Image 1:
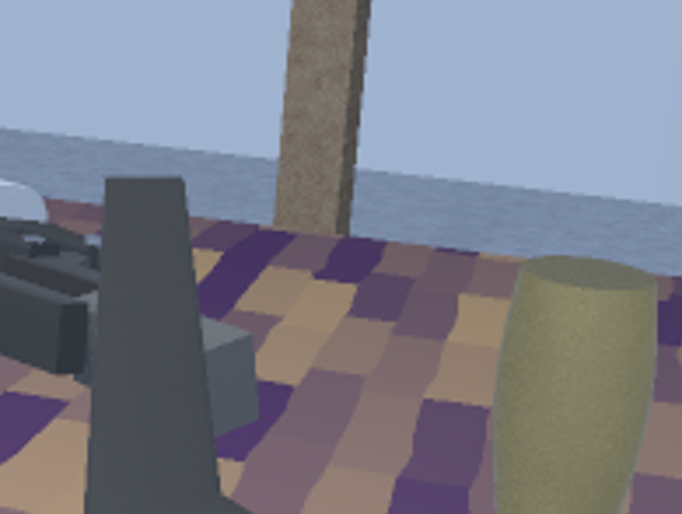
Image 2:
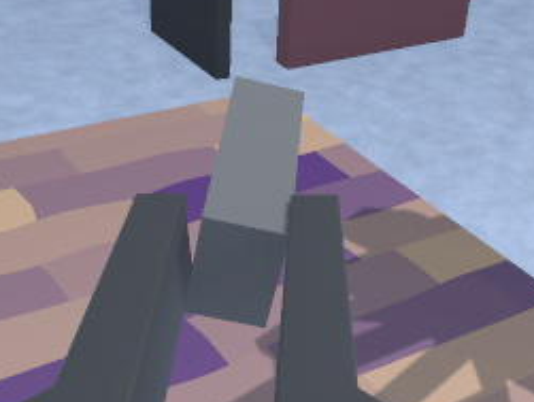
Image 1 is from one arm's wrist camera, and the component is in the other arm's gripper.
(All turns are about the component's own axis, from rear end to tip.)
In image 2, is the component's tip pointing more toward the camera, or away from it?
Away
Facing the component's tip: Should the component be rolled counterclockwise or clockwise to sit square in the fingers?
Clockwise
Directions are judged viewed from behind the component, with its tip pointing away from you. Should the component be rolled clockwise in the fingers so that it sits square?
No
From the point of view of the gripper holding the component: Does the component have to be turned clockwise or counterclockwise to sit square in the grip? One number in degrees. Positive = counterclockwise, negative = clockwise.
14.0
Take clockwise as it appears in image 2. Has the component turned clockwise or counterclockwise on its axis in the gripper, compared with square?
Clockwise
